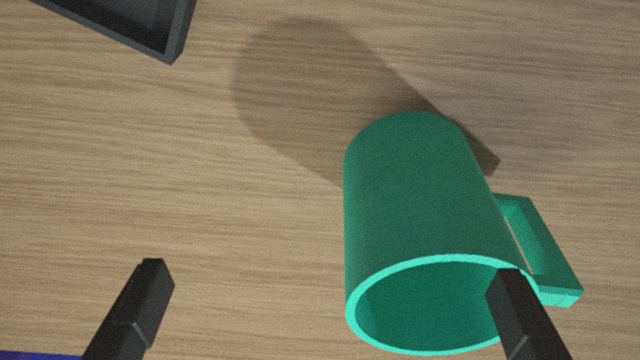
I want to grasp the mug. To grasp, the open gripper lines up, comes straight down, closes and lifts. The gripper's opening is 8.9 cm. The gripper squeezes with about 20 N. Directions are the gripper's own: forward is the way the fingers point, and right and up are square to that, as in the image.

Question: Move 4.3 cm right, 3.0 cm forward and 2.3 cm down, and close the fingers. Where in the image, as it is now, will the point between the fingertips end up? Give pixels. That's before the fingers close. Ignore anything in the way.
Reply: (441, 249)

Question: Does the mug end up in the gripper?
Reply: Yes.
